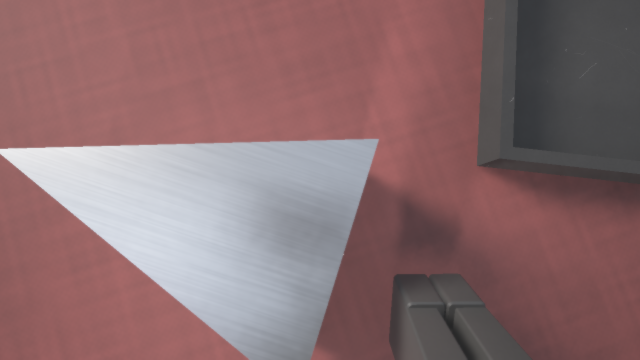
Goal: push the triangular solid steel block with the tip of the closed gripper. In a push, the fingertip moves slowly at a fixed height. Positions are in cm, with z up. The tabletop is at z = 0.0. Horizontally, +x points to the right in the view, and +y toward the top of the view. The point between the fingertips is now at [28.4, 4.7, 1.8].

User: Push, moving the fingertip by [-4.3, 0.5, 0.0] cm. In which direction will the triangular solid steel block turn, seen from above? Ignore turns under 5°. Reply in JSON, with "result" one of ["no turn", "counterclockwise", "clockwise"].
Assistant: {"result": "clockwise"}
